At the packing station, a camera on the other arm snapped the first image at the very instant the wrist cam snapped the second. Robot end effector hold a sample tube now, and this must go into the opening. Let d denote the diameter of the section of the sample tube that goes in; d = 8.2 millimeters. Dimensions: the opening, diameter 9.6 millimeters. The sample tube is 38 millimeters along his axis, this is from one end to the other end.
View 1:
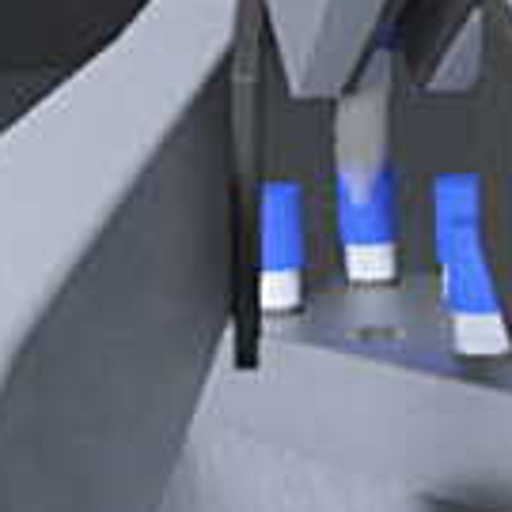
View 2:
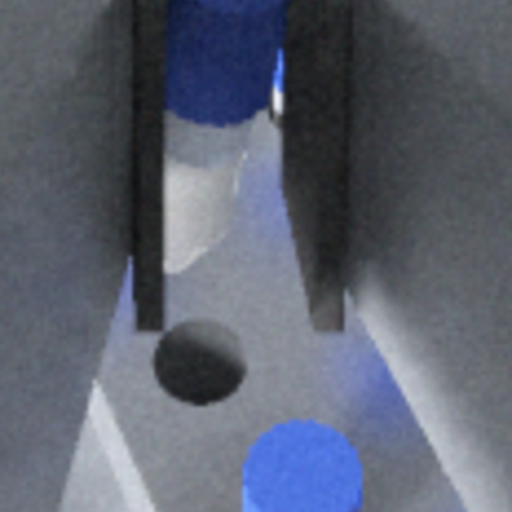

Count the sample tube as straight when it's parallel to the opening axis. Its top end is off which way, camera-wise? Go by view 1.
Away from the camera.
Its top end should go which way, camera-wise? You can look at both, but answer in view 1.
Toward the camera.
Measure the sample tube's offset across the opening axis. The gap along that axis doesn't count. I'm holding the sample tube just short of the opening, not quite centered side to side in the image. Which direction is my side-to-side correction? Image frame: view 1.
Rightward.
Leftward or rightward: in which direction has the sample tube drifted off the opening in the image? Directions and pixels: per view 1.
Leftward
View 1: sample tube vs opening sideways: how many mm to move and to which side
1.4 mm, right
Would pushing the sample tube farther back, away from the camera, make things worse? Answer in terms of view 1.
No
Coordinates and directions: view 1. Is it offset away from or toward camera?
Toward
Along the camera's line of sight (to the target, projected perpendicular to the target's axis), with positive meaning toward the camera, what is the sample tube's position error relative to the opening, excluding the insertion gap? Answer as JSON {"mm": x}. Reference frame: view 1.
{"mm": 1.7}
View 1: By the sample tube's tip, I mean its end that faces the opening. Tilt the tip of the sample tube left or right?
Right
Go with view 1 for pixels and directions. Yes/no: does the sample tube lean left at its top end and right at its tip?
no
